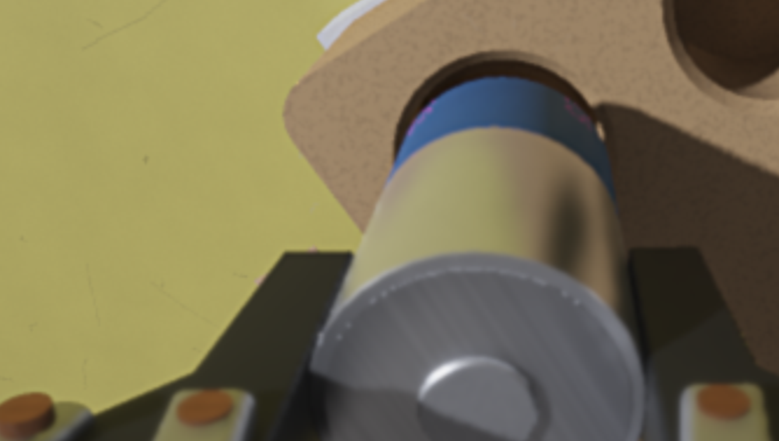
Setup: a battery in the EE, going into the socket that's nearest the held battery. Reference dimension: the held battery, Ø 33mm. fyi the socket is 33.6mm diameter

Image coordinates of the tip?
(504, 180)
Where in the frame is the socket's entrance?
(505, 161)
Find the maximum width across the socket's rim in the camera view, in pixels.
202
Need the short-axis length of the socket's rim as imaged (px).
189
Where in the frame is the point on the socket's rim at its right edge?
(604, 173)
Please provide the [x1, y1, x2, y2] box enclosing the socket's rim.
[404, 62, 605, 251]
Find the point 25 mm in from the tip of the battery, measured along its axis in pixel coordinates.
(496, 249)
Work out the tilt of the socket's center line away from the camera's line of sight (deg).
20
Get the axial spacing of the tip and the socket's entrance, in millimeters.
11.6
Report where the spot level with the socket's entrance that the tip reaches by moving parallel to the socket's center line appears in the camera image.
(507, 155)
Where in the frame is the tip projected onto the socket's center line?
(502, 186)
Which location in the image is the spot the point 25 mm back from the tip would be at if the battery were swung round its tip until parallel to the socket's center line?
(496, 249)
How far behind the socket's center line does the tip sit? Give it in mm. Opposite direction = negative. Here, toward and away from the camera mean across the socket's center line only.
-1.0
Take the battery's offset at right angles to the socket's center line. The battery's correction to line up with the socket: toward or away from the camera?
Away
